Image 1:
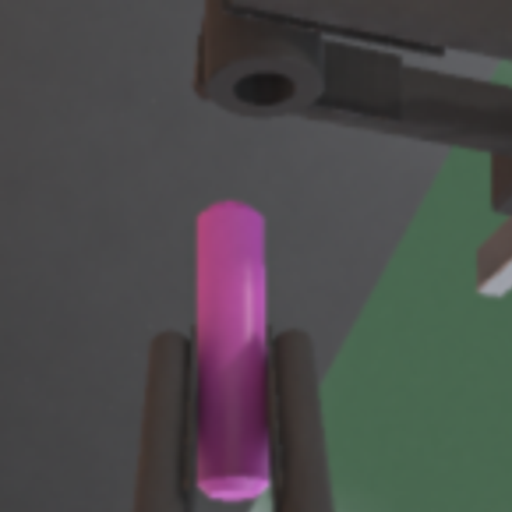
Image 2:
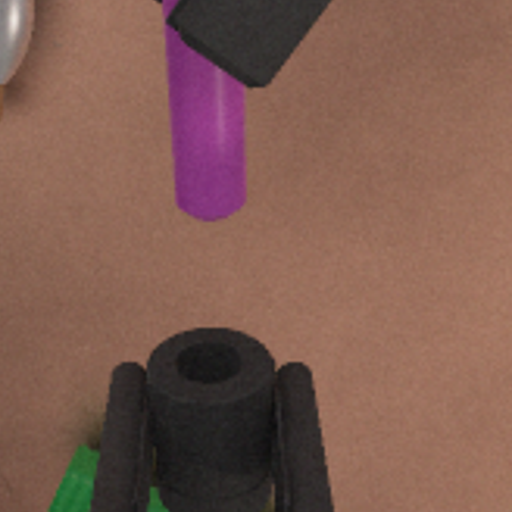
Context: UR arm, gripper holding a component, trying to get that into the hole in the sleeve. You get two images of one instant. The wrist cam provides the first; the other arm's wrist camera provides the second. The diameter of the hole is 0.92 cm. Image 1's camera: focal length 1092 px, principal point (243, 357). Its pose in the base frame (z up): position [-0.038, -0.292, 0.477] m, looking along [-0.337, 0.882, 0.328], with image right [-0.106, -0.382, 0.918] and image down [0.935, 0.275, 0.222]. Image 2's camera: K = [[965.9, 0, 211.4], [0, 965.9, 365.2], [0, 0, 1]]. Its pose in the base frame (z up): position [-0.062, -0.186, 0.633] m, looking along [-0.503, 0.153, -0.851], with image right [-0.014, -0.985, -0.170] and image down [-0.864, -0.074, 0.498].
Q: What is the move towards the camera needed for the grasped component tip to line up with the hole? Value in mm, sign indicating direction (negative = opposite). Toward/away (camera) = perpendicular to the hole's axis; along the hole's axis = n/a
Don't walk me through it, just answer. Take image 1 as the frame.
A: -2
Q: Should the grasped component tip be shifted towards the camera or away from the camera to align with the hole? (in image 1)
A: away
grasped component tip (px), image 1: (230, 211)
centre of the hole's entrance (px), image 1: (264, 89)
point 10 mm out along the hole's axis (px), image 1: (266, 152)
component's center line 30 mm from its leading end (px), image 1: (232, 425)
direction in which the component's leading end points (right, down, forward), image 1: [-0.01, -0.96, 0.29]
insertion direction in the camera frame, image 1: [-0.01, -0.96, 0.29]
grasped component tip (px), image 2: (211, 209)
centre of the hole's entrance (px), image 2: (209, 362)
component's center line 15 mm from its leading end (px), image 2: (206, 95)
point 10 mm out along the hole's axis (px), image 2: (206, 300)
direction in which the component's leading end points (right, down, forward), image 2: [0.04, 0.79, 0.61]
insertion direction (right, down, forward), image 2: [0.04, 0.79, 0.61]
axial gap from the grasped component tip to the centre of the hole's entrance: 20 mm
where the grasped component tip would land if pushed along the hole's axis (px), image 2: (216, 337)
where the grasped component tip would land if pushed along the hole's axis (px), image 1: (228, 81)
